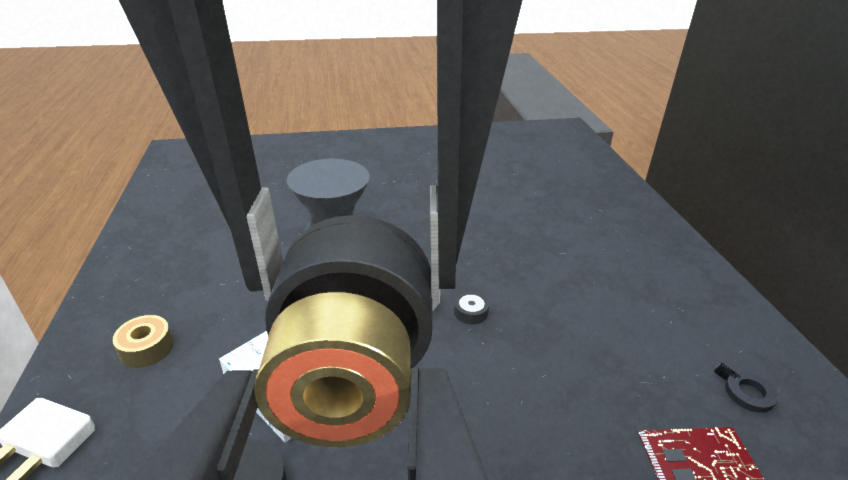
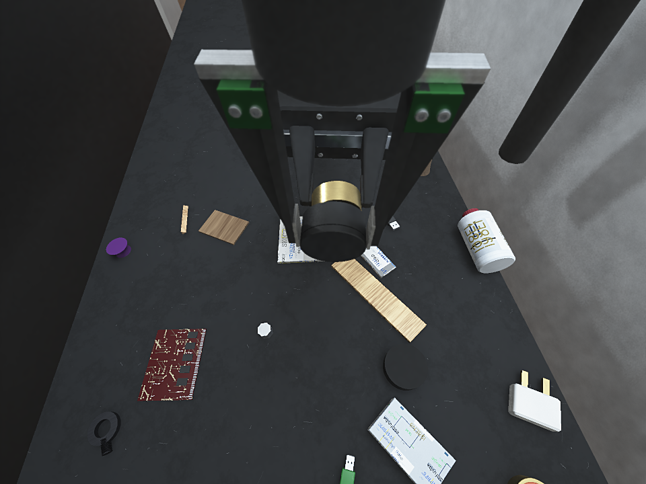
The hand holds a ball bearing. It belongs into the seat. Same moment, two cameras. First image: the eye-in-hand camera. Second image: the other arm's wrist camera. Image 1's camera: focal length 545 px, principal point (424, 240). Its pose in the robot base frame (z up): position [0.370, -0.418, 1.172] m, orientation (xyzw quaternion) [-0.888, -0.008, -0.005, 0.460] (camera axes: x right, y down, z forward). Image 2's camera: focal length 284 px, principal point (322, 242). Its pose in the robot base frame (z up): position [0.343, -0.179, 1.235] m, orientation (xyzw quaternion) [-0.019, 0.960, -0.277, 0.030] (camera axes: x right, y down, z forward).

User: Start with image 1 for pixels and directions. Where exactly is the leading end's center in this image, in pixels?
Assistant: (339, 348)

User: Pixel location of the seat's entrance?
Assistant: (348, 329)

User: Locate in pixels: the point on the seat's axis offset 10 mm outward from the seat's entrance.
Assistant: (344, 354)

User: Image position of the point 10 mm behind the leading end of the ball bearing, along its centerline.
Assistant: (336, 375)

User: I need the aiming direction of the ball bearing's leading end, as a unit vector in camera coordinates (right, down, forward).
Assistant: [-0.04, -0.53, 0.85]

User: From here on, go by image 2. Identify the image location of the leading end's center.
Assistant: (336, 214)

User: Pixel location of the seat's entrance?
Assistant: (333, 220)

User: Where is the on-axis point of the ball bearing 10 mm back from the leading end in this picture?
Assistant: (336, 204)

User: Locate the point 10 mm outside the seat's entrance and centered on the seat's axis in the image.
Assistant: (334, 209)

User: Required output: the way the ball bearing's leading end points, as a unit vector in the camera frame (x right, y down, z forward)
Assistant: [-0.01, 0.87, -0.48]

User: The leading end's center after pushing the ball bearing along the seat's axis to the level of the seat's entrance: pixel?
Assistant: (336, 221)

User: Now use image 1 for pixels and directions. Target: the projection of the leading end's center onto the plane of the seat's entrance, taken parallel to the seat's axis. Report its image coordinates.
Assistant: (342, 333)

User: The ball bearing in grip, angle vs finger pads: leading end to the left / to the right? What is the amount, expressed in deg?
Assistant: Left, 2.6°

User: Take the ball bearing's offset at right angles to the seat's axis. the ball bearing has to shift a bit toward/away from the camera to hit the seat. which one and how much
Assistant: toward, 2 mm

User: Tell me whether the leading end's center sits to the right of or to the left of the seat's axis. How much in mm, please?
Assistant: Left, 1 mm

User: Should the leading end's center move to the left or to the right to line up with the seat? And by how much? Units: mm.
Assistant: Right, 1 mm

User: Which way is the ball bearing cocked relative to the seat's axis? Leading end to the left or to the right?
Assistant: Left

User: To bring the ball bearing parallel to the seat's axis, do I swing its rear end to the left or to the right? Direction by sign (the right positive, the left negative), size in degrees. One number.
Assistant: -2.5
